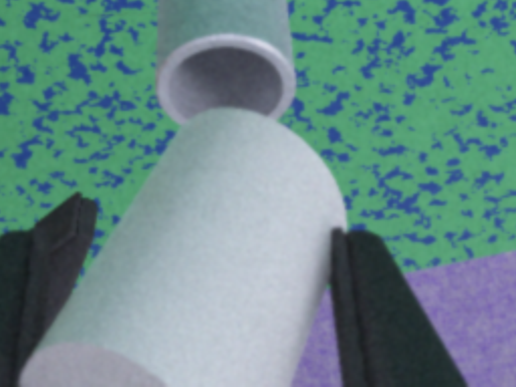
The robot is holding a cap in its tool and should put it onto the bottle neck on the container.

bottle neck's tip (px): [225, 89]
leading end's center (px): [255, 192]
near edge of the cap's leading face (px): [259, 111]
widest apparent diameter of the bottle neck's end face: 141 px
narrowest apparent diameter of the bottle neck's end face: 101 px
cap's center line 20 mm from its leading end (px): [179, 342]
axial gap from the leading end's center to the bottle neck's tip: 13.8 mm
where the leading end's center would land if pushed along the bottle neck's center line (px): [248, 89]
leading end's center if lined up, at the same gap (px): [229, 191]
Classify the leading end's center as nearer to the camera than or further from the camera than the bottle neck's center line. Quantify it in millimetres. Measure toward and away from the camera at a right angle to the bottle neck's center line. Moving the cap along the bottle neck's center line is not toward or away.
further, 0.3 mm
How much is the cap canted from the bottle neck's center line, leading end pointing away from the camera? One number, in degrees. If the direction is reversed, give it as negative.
12
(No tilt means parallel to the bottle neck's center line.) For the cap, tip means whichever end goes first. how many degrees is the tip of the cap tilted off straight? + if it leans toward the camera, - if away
-12°
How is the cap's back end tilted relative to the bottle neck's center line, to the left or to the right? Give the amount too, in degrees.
left, 24 degrees
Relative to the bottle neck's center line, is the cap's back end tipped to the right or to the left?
left
